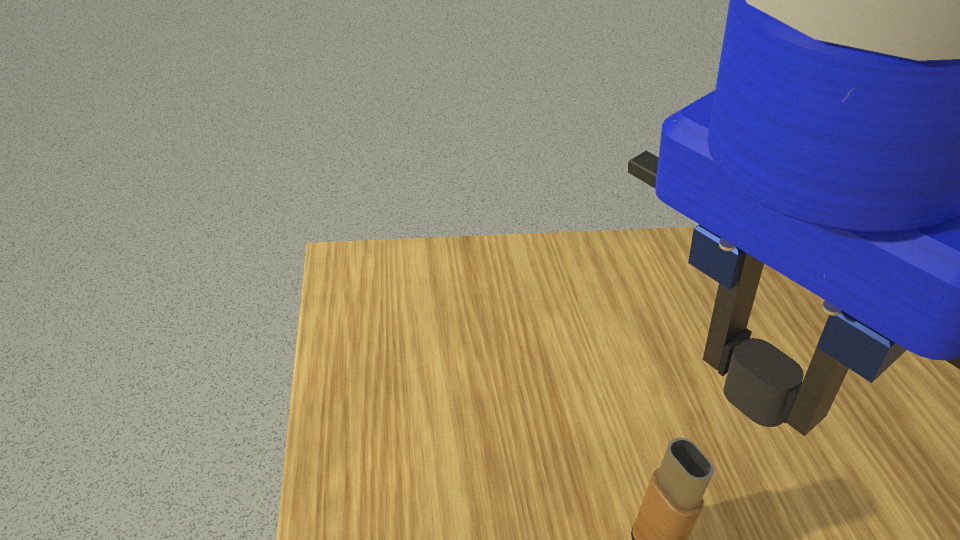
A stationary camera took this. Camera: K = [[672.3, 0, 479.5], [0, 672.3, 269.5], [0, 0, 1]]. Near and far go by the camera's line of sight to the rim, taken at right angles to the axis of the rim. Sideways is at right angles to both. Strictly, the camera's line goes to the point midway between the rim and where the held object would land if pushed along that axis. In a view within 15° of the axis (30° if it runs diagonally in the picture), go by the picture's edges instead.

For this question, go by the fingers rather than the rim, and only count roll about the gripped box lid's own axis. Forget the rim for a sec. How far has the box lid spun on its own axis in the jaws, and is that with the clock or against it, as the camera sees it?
3 degrees with the clock
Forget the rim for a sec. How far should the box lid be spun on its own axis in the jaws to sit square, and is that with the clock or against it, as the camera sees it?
3 degrees against the clock
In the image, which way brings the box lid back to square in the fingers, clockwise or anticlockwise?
anticlockwise
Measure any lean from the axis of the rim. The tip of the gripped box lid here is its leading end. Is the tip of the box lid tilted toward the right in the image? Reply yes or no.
yes
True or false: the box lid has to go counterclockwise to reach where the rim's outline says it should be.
False.
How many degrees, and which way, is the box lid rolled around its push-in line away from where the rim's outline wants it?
7° counterclockwise.
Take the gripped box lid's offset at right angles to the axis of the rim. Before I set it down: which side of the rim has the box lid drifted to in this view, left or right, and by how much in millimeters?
Right, 12.8 millimeters
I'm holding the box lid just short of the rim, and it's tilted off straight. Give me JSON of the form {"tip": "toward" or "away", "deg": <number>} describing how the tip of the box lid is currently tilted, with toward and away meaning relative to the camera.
{"tip": "away", "deg": 6}
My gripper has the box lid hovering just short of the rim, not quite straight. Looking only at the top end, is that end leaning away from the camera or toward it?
Toward the camera.
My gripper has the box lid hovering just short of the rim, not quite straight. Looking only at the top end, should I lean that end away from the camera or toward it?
Away from the camera.
